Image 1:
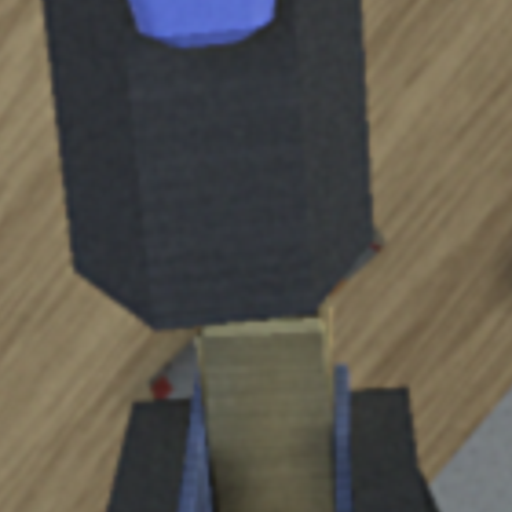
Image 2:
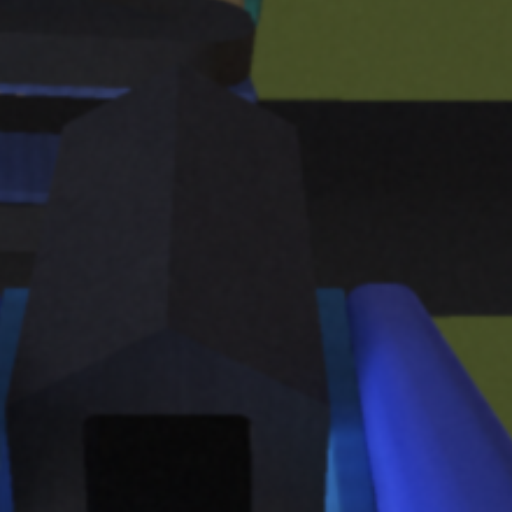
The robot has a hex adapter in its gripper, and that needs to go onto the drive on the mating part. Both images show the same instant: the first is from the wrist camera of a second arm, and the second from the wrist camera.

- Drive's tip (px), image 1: (262, 292)
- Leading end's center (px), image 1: (224, 259)
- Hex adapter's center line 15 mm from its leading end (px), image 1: (208, 67)
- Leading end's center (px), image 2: (180, 185)
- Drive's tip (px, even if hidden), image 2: (192, 194)
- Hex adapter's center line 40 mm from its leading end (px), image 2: (169, 477)
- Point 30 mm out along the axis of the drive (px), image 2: (187, 388)
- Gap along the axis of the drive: 3.5 mm
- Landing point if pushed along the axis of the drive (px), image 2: (181, 167)
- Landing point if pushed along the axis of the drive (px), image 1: (228, 302)

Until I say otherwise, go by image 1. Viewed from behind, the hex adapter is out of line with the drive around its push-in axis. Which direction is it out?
Counterclockwise

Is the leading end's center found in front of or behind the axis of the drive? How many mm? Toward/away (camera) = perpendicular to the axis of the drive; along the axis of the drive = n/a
In front, 1.0 mm

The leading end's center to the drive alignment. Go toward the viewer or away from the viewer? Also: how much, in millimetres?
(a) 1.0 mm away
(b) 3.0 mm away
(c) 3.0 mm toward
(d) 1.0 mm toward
a
